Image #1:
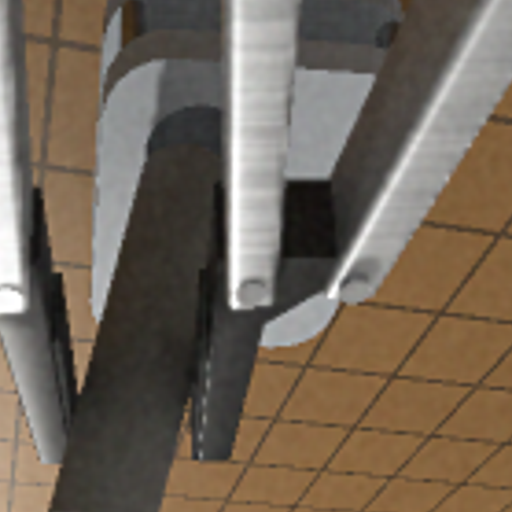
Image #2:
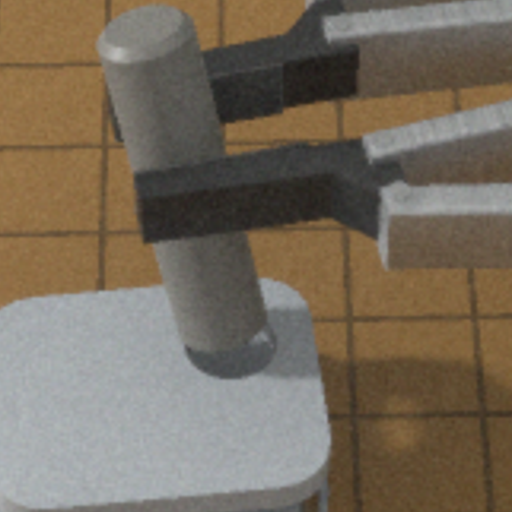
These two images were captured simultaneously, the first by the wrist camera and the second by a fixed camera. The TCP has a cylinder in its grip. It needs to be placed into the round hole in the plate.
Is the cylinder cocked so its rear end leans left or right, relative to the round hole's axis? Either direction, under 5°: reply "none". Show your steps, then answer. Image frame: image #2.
Tip at (224, 330)
50 mm back along its center line: (174, 144)
If it were straight, that would be at (220, 172)
The difference has a component of 45.7 px left
At about 4.77 px/mm, that's 45.7 / 4.77 = 9.6 mm
Its rear end leans asin(9.6 / 50) = 11° that way, so its tip points right
Answer: left

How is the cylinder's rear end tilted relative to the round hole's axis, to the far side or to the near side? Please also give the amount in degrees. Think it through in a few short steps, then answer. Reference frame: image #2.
If it were straight, the cylinder would be seen about 41° from end-on
It's seen about 54° from end-on
Its rear end leans 54 - 41 = 13° to the far side, so its tip points to the near side
Answer: 13° to the far side

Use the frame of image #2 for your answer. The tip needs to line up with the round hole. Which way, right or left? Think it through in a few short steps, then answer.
Tip at (224, 330), round hole at (231, 344)
Gap along the axis ≈ 4.2 mm
Pushed straight in, it lands at (224, 342)
Its miss has a component of 6.4 px left
Scale that way ≈ 4.43 px/mm
Offset = 6.4 / 4.43 = 1.4 mm
Answer: right
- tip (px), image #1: (193, 175)
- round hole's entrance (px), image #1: (196, 153)
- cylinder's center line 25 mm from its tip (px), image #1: (163, 287)
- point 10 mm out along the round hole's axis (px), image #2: (230, 314)
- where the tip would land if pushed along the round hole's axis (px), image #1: (192, 159)

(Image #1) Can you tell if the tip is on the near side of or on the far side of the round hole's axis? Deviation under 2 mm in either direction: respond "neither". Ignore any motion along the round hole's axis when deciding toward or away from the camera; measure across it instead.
neither

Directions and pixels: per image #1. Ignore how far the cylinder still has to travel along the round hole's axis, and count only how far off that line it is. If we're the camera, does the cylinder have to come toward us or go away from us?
toward us
